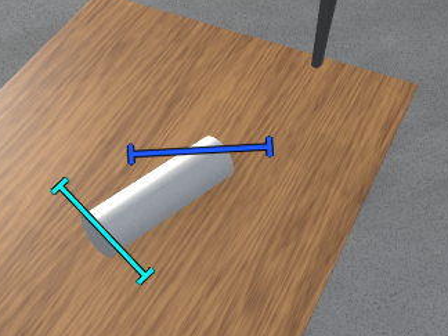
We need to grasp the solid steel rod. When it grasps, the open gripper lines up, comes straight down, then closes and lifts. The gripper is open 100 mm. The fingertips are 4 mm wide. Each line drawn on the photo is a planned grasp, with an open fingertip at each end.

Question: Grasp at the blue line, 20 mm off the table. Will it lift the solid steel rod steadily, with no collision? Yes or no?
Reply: No
